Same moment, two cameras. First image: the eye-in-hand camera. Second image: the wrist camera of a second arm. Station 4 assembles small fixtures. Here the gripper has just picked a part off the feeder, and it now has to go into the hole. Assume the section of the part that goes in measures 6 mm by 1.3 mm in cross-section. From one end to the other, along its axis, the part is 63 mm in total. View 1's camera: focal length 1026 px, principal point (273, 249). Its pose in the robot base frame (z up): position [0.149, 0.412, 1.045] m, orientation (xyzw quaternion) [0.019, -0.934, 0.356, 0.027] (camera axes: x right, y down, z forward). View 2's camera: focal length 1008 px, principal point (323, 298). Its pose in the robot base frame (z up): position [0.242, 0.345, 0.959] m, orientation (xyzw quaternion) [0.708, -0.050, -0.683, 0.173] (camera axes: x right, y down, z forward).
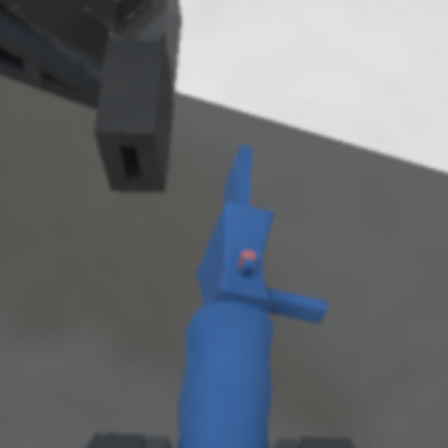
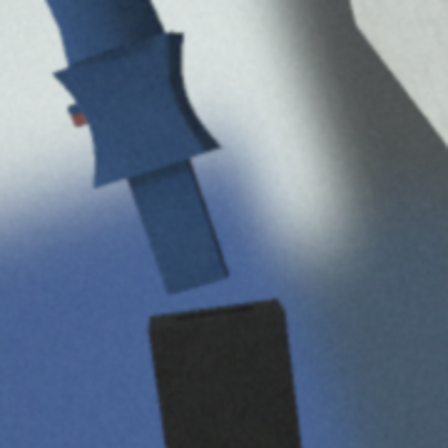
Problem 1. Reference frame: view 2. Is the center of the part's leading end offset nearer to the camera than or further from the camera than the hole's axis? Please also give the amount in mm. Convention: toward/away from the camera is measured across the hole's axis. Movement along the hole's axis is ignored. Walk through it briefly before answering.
View 2: tip at (199, 285), hole at (215, 313)
View 1: tip at (238, 164), hole at (131, 163)
Let g be the gap along the axis, d the offset away from view 2's camera, and s the offset to the right in view 2
s ≈ -1.1 mm
In view 2 it looks 2.7 mm out along the axis: 0.98 g + 0.17 d = 2.7
In view 1 it looks 11.2 mm across the axis (right is positive): 0.98 d + 0.2 s = 11.2
Solving: g = 0.7 mm, d = 11.7 mm
Final answer: 11.7 mm further

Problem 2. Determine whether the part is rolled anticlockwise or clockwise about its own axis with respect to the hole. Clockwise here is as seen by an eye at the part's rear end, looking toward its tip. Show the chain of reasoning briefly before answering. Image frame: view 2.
Across its tip, its midline runs from (170, 294) to (228, 277)
Matched to the hole, that would run from (168, 296) to (229, 275)
So it's rolled about 19° clockwise
Final answer: clockwise

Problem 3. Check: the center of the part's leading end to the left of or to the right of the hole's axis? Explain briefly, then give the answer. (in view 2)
Tip at (199, 285), hole at (215, 313)
Gap along the axis ≈ 0.7 mm
Pushed straight in, it lands at (200, 293)
Its miss has a component of 12.8 px to the left
Scale that way ≈ 11.46 px/mm
Offset = 12.8 / 11.46 = 1.1 mm
Final answer: left
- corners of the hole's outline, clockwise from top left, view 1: (118, 145), (135, 145), (143, 180), (127, 180)
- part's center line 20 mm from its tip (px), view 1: (229, 314)
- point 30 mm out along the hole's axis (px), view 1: (99, 429)
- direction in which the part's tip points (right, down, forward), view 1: [0.02, -0.75, 0.66]
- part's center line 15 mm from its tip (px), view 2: (145, 130)
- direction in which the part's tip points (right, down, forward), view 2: [0.30, 0.94, 0.18]
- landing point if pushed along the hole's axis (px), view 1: (238, 159)
